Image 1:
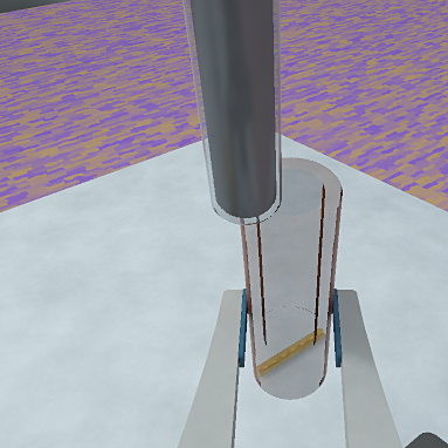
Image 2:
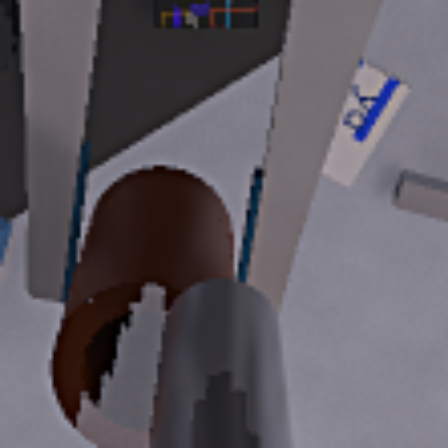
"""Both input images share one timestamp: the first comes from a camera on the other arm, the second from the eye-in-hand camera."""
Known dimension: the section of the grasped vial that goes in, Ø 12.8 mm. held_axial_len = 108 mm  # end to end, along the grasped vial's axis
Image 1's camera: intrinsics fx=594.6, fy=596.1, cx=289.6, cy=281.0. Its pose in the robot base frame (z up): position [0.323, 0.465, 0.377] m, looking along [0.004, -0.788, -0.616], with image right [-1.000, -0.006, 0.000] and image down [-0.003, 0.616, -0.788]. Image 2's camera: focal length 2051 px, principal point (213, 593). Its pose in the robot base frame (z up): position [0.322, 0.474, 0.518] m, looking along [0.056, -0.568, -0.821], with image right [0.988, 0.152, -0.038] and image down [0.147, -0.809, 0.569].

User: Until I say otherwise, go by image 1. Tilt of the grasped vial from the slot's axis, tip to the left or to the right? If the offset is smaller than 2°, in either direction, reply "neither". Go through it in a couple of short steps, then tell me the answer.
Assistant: Tip at (246, 201)
30 mm back along its center line: (235, 48)
If it were straight, that would be at (234, 44)
The difference has a component of 0.5 px to the right
At about 7.06 px/mm, that's 0.5 / 7.06 = 0.1 mm
Its back end leans asin(0.1 / 30) = 0° that way
Answer: neither
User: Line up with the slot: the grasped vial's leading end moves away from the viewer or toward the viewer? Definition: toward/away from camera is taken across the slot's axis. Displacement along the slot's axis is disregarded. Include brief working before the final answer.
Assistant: Image 1: tip at (246, 201), slot at (290, 190)
Image 2: tip at (222, 335), slot at (142, 371)
Let g be the gap along the axis, d the offset away from image 1's camera, and s the offset to the right in image 1
s ≈ -8.2 mm
In image 1 it looks -2.0 mm out along the axis: 0.75 g + 0.66 d + 0.03 s = -2.0
In image 2 it looks -5.0 mm out along the axis: 0.29 g + 0.96 d + 0.04 s = -5.0
Solving: g = 2.6 mm, d = -5.7 mm
Answer: away
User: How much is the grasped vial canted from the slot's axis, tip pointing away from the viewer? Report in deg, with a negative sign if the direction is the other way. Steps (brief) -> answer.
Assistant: Tip at (246, 201)
30 mm back along its center line: (235, 48)
If it were straight, that would be at (234, 44)
The difference has a component of 4.3 px toward the viewer
At about 3.61 px/mm, that's 4.3 / 3.61 = 1.2 mm
Its back end leans asin(1.2 / 30) = 2° that way, so its tip points away from the viewer
Answer: +2
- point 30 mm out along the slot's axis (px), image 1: (290, 41)
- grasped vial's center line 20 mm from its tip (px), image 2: (221, 383)
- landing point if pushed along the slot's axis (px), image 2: (222, 328)
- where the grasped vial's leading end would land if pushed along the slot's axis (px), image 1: (247, 212)
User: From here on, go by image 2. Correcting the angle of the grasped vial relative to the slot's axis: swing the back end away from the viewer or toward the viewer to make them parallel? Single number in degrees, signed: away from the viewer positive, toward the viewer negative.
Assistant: +2
